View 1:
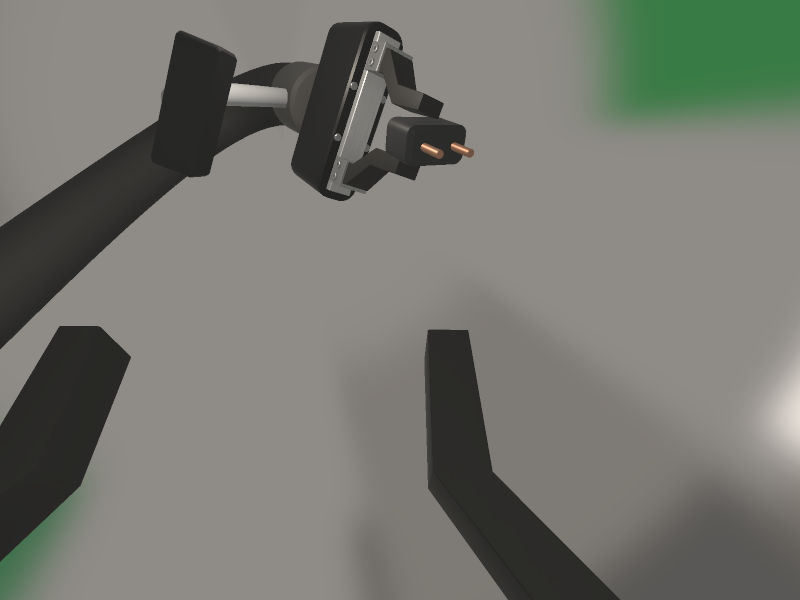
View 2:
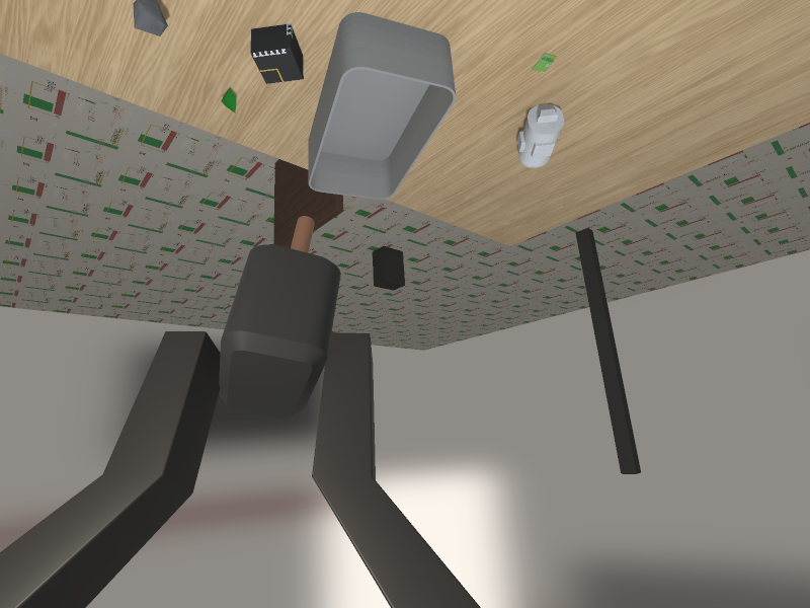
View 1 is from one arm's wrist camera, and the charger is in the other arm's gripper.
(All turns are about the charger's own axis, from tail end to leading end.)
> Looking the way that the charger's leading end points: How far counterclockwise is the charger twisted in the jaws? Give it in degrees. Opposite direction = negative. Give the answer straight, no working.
-19

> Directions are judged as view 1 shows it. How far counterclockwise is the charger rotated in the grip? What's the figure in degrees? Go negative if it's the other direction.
+19
